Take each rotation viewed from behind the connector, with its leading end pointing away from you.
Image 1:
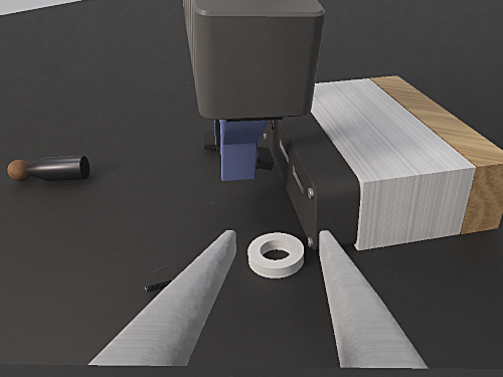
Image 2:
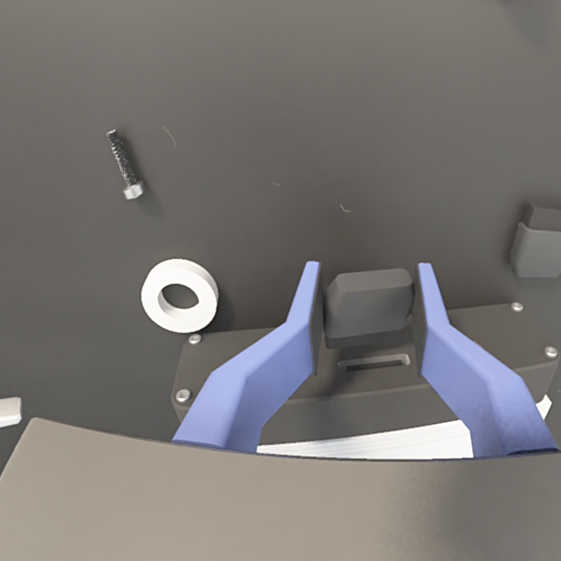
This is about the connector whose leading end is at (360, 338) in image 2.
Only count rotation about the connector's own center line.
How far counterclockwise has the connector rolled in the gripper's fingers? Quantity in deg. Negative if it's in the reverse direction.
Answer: 15.7
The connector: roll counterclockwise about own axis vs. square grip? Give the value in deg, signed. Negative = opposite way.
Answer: 15.7
